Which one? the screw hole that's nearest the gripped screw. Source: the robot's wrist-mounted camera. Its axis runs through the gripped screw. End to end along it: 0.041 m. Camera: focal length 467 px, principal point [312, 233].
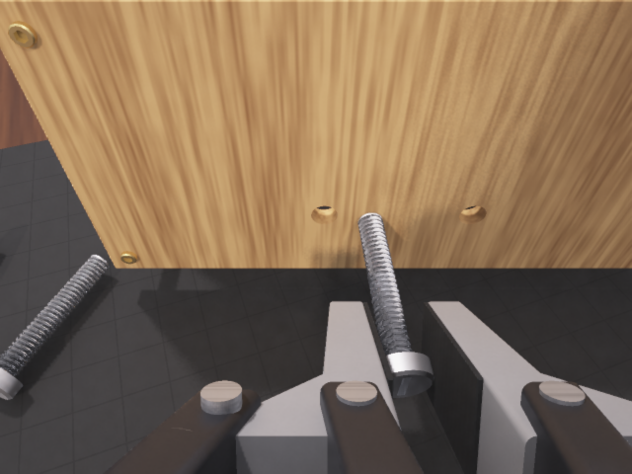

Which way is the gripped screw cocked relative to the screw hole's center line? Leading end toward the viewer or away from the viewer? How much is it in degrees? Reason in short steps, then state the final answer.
Leading end at [369, 220]
30 mm back along its center line: [393, 333]
If it were straight, that would be at [382, 333]
The difference has a component of 1.5 px away from the viewer
At about 2.56 px/mm, that's 1.5 / 2.56 = 0.6 mm
Its rear end leans asin(0.6 / 30) = 1° that way, so its leading end points toward the viewer
Answer: toward, 1°
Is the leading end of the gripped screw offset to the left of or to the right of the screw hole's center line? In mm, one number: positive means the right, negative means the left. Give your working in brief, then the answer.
Leading end at [369, 220], screw hole at [324, 215]
Gap along the axis ≈ 0.3 mm
Pushed straight in, it lands at [369, 219]
Its miss has a component of 45.1 px to the right
Scale that way ≈ 4.25 px/mm
Offset = 45.1 / 4.25 = 10.6 mm
Answer: 10.6
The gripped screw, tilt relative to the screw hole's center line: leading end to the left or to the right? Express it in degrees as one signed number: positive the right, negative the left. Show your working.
Leading end at [369, 220]
30 mm back along its center line: [393, 333]
If it were straight, that would be at [382, 333]
The difference has a component of 10.8 px to the right
At about 5.18 px/mm, that's 10.8 / 5.18 = 2.1 mm
Its rear end leans asin(2.1 / 30) = 4° that way, so its leading end points to the left
Answer: -4
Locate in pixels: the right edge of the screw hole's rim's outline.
[337, 214]
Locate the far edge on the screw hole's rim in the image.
[325, 224]
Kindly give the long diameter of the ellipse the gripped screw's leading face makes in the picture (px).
24 px
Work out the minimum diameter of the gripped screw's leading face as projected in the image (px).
16 px
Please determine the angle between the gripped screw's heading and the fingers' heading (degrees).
39°
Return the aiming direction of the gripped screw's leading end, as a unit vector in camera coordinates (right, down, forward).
[-0.07, -0.76, 0.65]
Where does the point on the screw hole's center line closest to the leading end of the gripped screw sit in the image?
[324, 216]
